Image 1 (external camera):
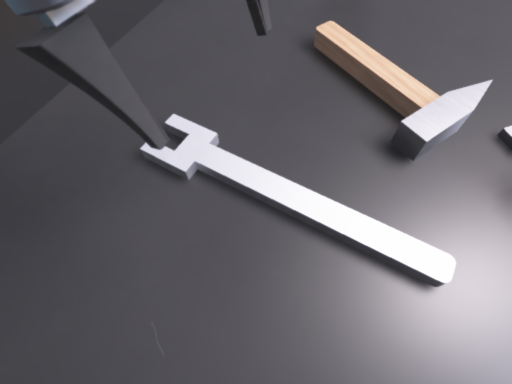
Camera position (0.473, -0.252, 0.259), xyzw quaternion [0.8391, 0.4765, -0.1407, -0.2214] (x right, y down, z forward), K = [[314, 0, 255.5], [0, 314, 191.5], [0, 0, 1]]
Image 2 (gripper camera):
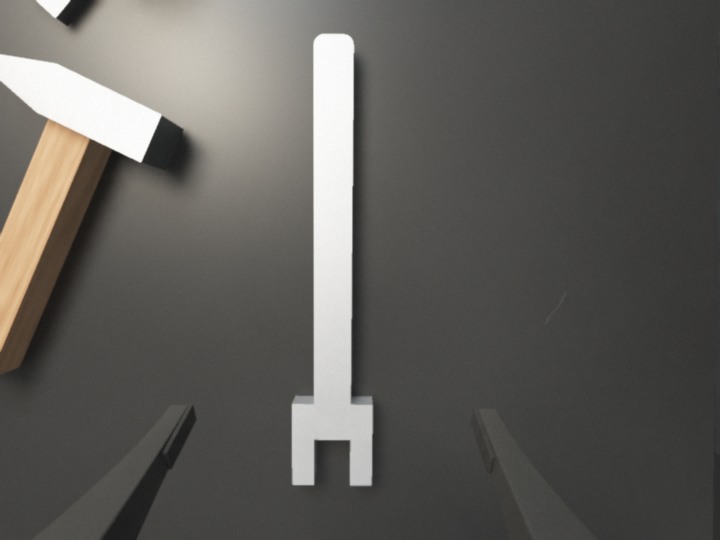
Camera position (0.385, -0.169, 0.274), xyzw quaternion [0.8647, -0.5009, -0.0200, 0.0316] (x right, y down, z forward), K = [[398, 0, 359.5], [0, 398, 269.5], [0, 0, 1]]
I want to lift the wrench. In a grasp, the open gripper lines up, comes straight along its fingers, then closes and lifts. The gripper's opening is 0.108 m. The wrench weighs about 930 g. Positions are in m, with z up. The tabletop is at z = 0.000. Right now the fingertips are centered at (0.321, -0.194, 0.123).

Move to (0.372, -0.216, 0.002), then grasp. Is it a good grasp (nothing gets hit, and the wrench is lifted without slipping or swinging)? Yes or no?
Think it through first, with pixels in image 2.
Open fingertips: (332, 288) and (490, 290)
Their height above the table: 0.002 m
Way in: a finger hits the wrench at (329, 303).
Answer: No
